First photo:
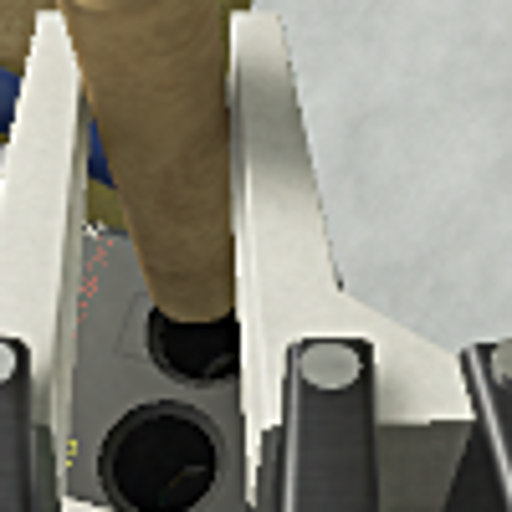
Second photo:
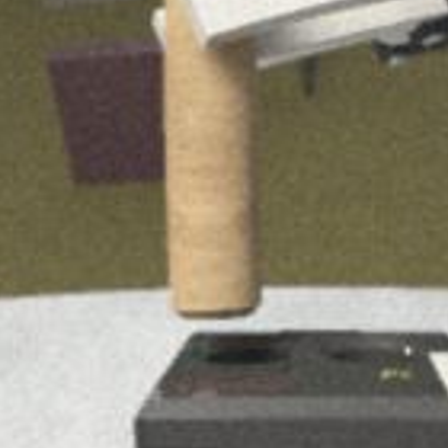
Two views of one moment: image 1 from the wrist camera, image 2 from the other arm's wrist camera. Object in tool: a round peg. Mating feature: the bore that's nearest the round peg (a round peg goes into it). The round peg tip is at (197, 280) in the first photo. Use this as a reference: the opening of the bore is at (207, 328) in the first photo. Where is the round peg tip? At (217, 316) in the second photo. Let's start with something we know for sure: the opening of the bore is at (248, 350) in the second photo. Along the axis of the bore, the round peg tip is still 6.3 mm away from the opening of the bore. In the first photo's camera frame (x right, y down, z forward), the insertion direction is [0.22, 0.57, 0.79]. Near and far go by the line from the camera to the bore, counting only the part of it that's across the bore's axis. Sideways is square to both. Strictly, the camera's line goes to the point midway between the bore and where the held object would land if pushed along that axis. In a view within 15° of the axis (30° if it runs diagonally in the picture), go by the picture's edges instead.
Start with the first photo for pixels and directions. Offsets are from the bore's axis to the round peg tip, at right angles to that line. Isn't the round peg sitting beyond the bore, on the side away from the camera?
Yes

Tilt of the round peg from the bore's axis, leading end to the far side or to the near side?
far side

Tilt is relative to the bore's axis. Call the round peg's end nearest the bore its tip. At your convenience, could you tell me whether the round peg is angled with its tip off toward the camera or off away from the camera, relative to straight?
Away
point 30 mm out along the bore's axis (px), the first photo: (164, 240)
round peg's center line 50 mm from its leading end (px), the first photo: (159, 99)
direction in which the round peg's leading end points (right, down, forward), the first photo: [0.12, 0.56, 0.82]
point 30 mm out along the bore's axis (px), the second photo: (243, 171)
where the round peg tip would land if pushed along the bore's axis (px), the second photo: (218, 353)
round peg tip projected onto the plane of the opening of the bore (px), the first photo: (205, 297)
